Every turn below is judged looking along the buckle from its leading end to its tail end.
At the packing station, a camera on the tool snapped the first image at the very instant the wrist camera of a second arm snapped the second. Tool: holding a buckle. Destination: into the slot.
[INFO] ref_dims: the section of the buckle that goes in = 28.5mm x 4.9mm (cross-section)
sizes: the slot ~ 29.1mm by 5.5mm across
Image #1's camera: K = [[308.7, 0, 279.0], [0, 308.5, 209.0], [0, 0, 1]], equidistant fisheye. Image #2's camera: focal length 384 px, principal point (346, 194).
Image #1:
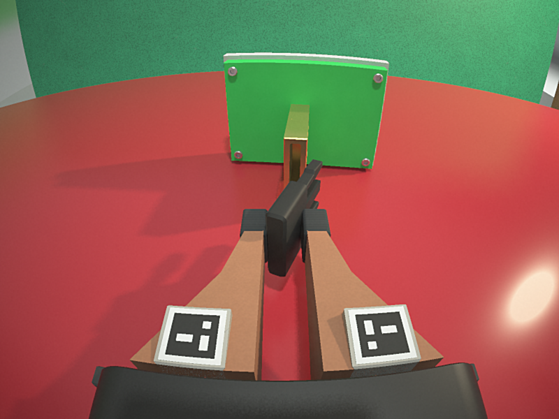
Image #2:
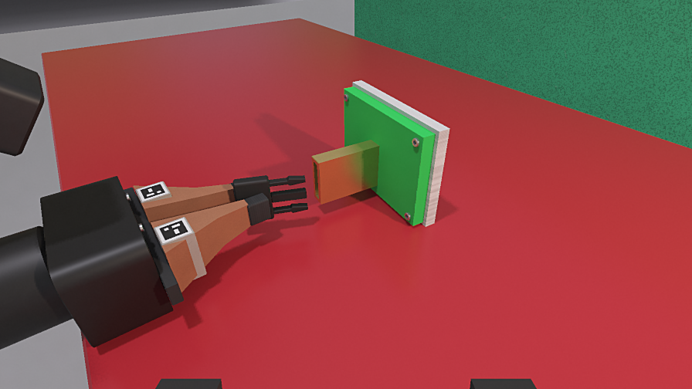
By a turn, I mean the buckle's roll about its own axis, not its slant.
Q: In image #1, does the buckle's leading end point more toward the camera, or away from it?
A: away
